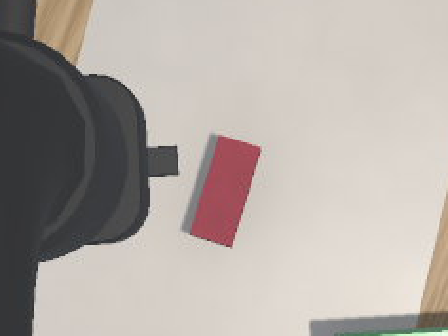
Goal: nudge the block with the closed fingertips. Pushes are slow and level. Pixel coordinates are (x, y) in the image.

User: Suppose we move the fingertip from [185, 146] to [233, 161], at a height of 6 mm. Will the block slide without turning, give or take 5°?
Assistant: No
